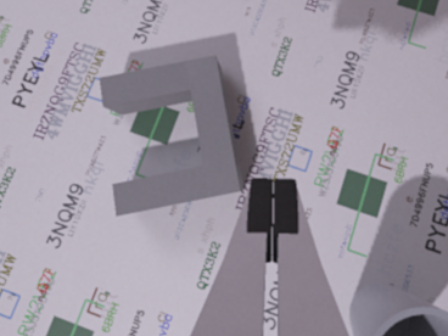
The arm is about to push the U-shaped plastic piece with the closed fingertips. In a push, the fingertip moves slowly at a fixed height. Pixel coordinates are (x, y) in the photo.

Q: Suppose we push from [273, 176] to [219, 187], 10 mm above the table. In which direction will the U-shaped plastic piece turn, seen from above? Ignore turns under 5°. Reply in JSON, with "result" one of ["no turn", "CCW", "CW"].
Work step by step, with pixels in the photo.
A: In the photo, it goes mostly left.
The center of mass is at [184, 133].
The push's line passes below the center of mass.
Pushing left, below the center of mass, turns it clockwise.
Answer: {"result": "CW"}
